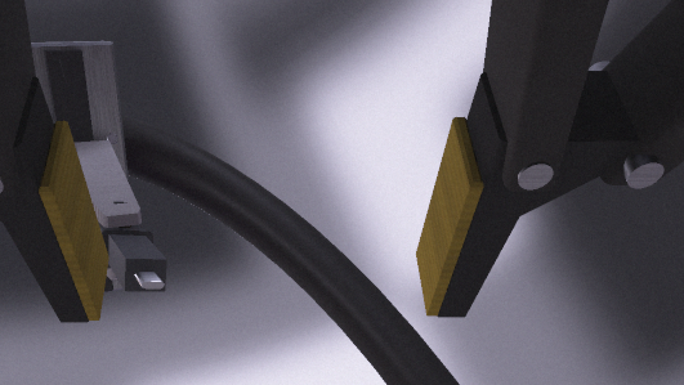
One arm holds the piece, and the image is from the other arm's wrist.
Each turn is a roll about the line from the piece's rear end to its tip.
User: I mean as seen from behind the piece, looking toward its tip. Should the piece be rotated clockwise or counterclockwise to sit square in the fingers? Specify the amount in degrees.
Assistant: 9 deg clockwise
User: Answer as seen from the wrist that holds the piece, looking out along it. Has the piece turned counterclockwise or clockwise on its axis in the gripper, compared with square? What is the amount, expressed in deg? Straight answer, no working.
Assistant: 9 deg counterclockwise
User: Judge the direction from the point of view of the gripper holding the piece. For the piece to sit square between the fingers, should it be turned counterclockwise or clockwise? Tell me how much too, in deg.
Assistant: 9 deg clockwise
